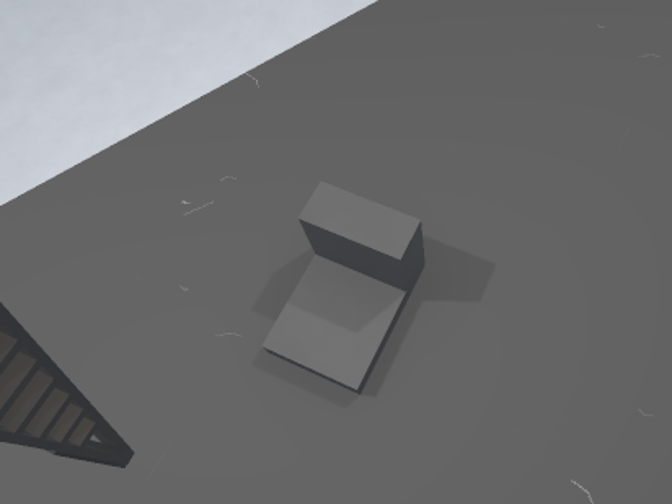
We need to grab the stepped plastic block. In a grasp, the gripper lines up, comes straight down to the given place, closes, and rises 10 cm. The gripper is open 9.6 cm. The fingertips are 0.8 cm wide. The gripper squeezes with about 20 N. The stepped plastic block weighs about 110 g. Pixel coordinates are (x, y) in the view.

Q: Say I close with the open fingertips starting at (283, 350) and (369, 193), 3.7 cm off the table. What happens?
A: It's held firmly, and lifts cleanly.
